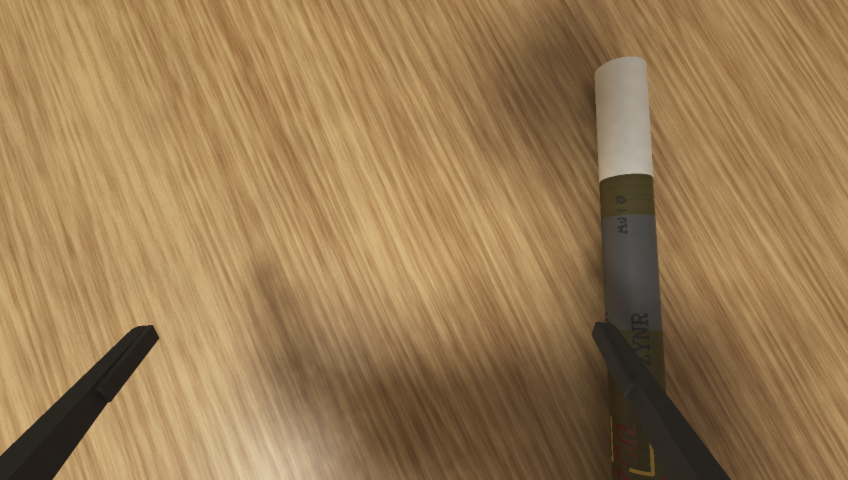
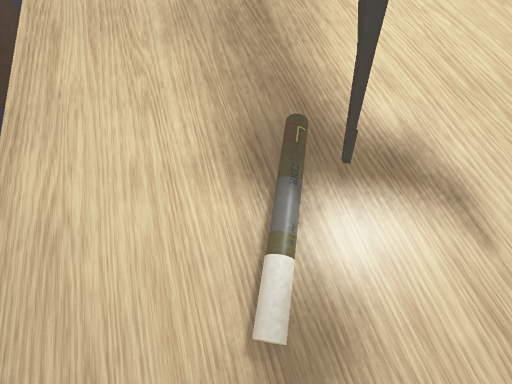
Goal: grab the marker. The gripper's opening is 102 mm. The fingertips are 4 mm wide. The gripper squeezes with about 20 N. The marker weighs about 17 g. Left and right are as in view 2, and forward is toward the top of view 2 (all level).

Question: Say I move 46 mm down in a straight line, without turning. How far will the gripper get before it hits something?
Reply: About 40 mm
